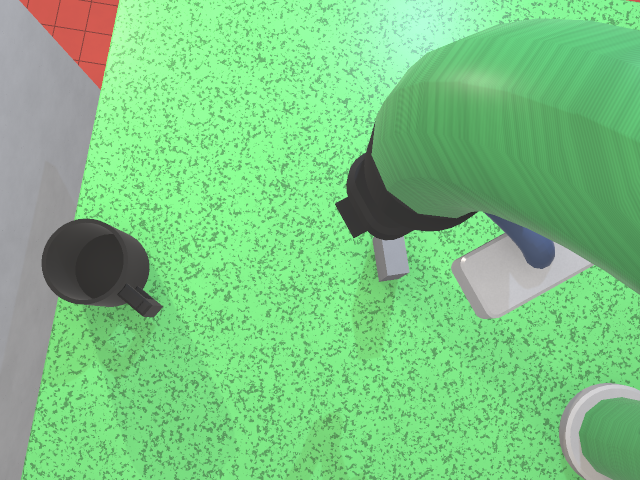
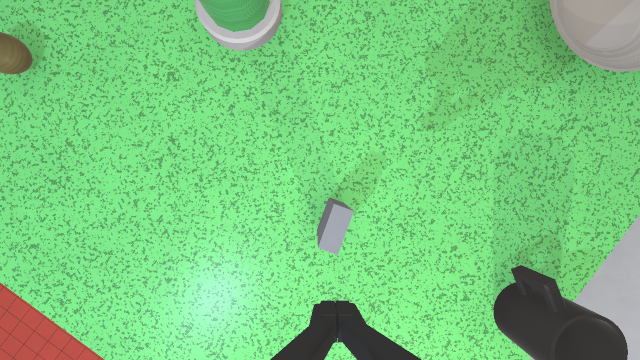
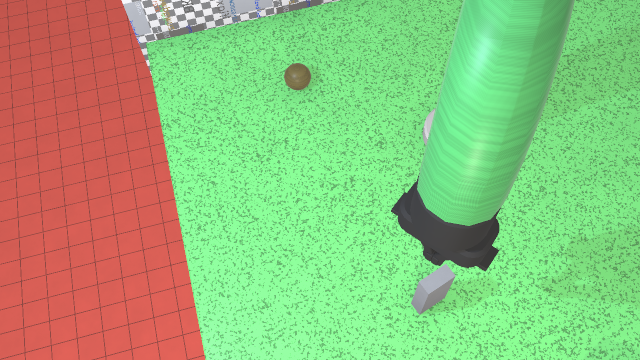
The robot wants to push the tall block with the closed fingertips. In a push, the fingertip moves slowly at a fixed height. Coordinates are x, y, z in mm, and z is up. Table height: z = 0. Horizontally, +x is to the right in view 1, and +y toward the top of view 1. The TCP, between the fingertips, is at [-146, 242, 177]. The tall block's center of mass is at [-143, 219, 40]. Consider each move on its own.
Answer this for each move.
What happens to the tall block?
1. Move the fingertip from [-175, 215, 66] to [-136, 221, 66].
It starts to tip over.
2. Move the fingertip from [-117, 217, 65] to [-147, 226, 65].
It starts to tip over.
